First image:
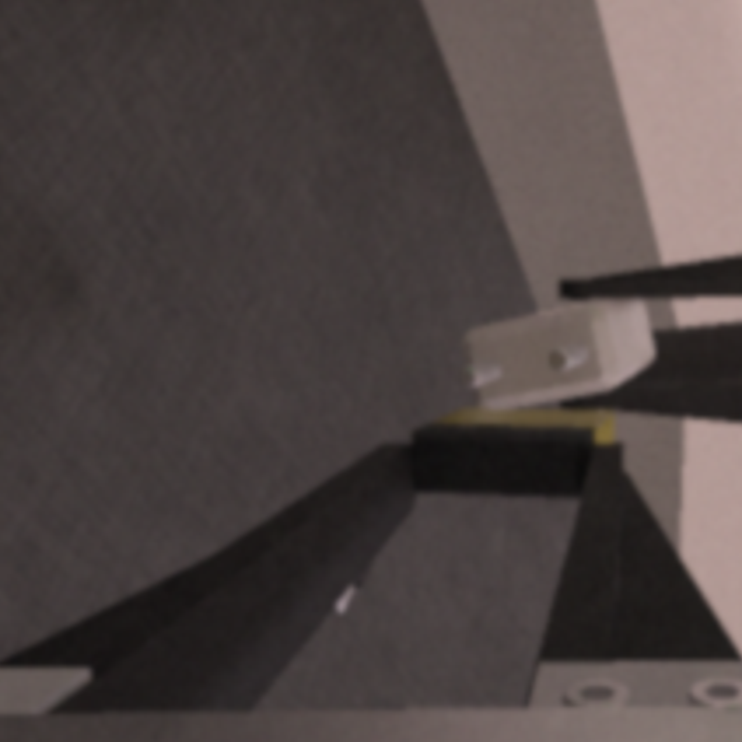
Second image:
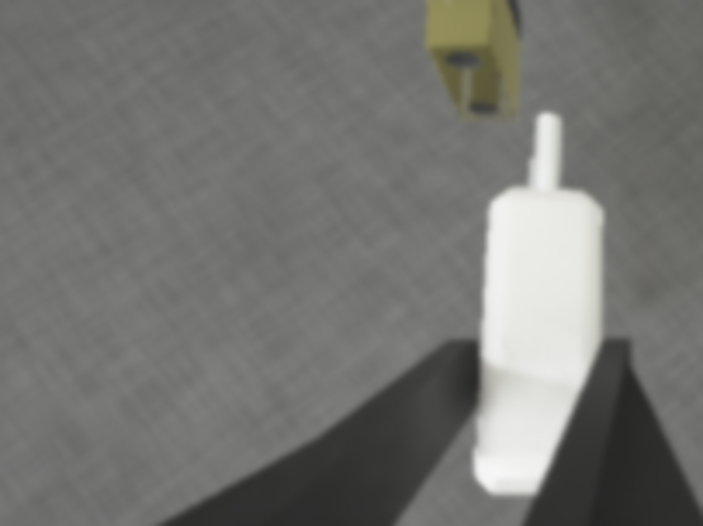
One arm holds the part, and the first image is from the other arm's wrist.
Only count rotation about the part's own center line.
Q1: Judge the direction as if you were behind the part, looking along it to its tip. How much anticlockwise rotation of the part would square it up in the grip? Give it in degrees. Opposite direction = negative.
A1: 12

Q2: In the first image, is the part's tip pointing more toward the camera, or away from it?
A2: Toward

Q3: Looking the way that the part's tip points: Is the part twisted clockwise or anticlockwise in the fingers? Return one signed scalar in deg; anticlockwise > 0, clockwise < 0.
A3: -12

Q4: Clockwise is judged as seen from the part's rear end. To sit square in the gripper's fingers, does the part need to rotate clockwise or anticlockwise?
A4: Anticlockwise
